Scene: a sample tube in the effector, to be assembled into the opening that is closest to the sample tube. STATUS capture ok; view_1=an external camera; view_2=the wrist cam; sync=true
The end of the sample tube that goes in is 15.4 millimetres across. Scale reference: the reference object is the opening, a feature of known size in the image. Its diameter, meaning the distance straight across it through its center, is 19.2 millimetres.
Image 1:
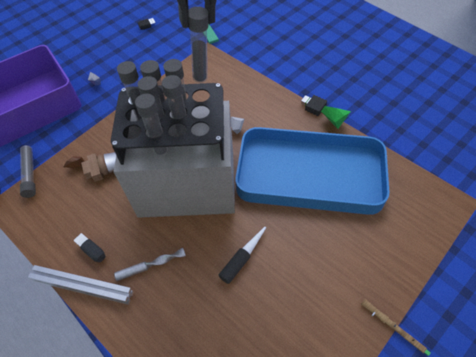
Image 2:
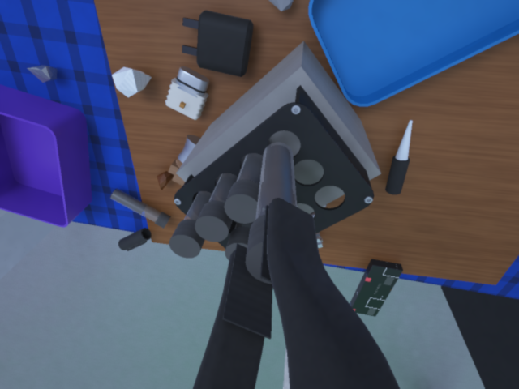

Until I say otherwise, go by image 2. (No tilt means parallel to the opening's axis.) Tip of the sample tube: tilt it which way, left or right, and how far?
4.0° to the right
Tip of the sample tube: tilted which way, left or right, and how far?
4.0° to the left
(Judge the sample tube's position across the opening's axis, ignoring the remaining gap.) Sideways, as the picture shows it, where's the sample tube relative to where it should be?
Too far left
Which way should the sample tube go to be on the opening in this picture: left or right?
right
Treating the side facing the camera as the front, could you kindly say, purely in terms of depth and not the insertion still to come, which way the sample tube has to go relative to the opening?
Toward the back
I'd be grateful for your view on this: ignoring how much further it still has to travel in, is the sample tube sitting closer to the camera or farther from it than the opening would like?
closer
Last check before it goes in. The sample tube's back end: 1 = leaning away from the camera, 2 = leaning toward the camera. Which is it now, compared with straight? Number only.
2
